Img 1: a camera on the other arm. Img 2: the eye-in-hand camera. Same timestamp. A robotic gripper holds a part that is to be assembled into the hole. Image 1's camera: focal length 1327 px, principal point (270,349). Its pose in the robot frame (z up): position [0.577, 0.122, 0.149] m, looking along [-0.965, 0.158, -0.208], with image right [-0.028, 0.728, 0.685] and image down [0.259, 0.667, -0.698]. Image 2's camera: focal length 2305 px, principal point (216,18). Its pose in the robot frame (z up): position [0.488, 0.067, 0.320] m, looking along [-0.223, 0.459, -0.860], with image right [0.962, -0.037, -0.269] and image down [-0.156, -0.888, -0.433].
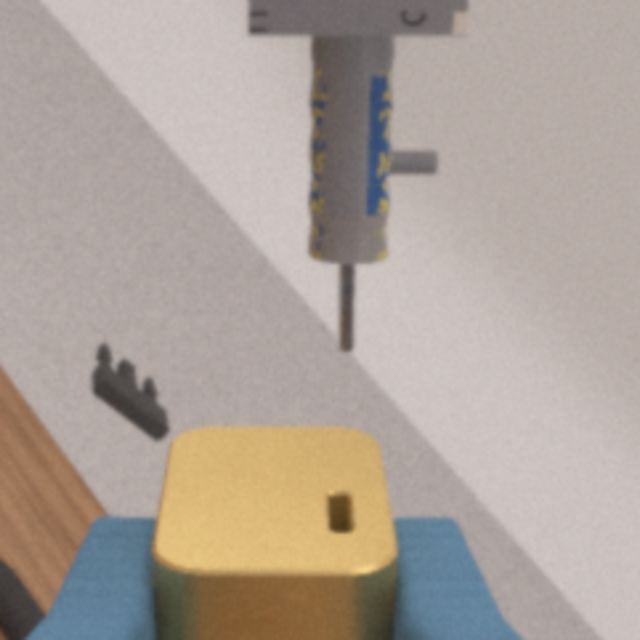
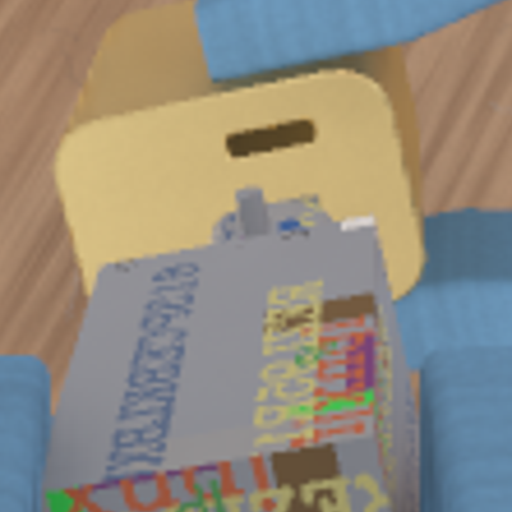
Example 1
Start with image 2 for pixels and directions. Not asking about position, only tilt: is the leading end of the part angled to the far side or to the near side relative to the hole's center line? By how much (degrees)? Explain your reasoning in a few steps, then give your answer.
Leading end at (278,208)
50 mm back along its center line: (250,451)
If it were straight, that would be at (250,451)
The difference has a component of 0.0 px to the far side
At about 12.67 px/mm, that's 0.0 / 12.67 = 0.0 mm
Its back end leans asin(0.0 / 50) = 0° that way
So: 0°

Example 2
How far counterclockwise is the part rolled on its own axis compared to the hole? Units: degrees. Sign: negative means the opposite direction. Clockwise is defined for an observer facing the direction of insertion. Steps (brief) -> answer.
Across its leading end, its midline runs from (238,215) to (319,200)
Matched to the hole, that would run from (238,216) to (319,199)
So it's rolled about 1° clockwise
So: -1

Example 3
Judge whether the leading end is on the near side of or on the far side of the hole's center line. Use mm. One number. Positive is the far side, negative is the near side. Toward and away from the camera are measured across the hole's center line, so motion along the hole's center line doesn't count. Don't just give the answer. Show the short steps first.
Image 2: leading end at (278,208), hole at (270,140)
Image 1: leading end at (345,337), hole at (339,511)
Let g be the gap along the axis, d the offset away from image 2's camera, and s the offset to the right in image 2
s ≈ 1.6 mm
In image 2 it looks 6.2 mm out along the axis: 0.32 g + 0.95 d - 0.01 s = 6.2
In image 1 it looks 17.8 mm out along the axis: 0.88 g + 0.14 d - 0.45 s = 17.8
Solving: g = 21.1 mm, d = -0.6 mm
So: -0.6

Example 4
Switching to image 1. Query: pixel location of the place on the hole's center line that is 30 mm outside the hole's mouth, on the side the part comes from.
(345,250)

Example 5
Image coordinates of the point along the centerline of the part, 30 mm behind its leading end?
(352,43)

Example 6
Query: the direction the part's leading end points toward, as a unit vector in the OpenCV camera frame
[0.00, 0.93, 0.36]

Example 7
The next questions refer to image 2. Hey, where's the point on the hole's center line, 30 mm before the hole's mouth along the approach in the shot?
(255,248)

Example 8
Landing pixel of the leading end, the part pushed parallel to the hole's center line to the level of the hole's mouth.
(287,135)

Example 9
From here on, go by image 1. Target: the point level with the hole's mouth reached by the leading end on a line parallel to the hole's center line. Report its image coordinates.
(341,518)
